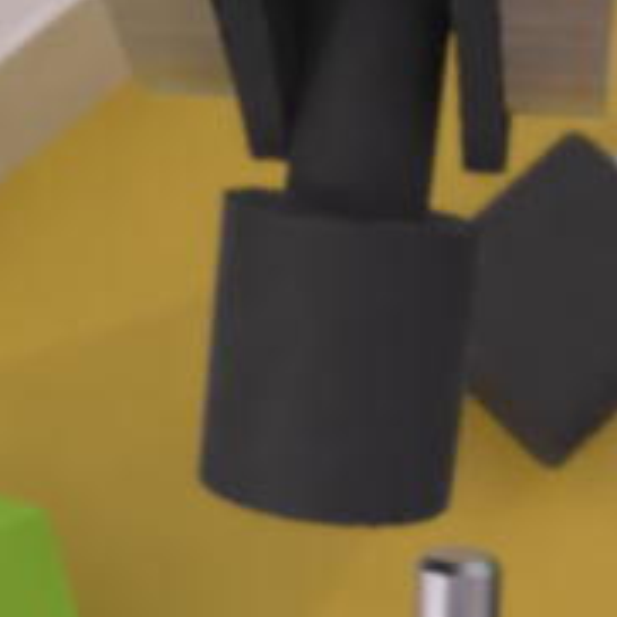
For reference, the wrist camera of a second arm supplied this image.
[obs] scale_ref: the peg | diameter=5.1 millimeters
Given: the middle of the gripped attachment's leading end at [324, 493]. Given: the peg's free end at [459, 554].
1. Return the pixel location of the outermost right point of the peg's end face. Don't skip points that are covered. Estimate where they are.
[493, 555]

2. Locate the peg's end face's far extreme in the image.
[458, 546]

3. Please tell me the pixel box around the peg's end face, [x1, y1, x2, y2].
[425, 546, 493, 562]

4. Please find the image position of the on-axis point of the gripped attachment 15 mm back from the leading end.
[355, 214]

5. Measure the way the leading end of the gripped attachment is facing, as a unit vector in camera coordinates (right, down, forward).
[-0.14, 0.94, 0.32]

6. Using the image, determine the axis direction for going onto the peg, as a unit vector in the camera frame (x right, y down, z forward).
[-0.06, 0.96, 0.29]

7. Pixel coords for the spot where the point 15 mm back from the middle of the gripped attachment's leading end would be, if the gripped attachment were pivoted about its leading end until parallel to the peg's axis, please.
[331, 211]

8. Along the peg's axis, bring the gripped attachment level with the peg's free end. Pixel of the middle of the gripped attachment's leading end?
[322, 560]

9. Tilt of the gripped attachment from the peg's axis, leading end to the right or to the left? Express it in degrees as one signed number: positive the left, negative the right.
+4.8

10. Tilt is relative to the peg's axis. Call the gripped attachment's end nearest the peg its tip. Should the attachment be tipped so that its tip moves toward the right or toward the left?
Its tip should move toward the right.

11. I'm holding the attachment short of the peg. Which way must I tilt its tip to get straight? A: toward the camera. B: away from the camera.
A

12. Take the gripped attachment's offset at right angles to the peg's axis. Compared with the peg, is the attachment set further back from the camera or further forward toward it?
Further forward

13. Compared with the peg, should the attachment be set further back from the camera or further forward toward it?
Further back
